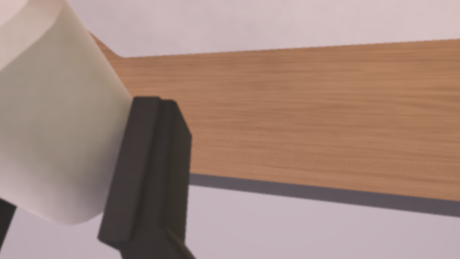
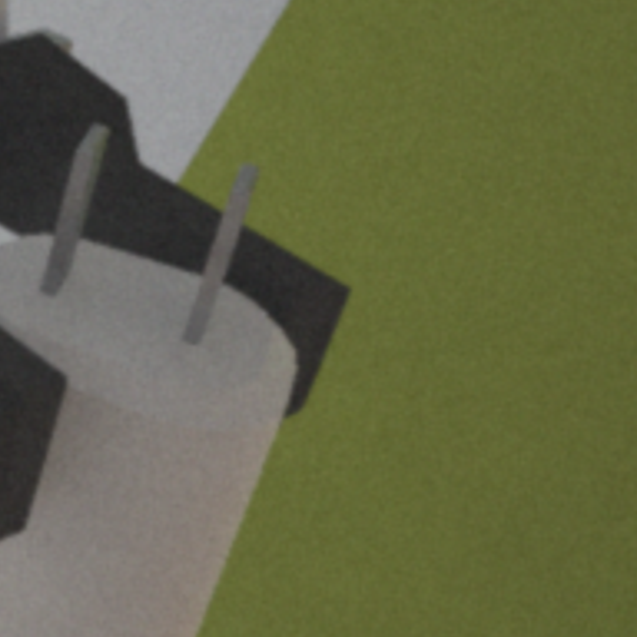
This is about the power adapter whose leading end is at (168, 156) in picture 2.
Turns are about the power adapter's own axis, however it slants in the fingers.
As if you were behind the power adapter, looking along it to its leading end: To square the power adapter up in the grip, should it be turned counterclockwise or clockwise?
Counterclockwise
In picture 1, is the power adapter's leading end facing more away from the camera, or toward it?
Away
